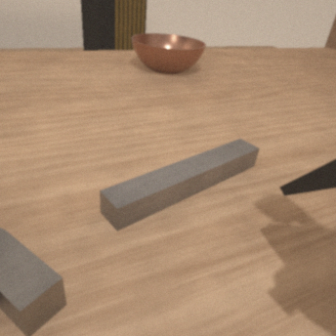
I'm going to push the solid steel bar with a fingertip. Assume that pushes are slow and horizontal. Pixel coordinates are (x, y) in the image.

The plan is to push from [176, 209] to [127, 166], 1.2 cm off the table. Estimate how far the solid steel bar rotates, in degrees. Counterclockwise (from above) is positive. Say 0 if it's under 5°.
-36
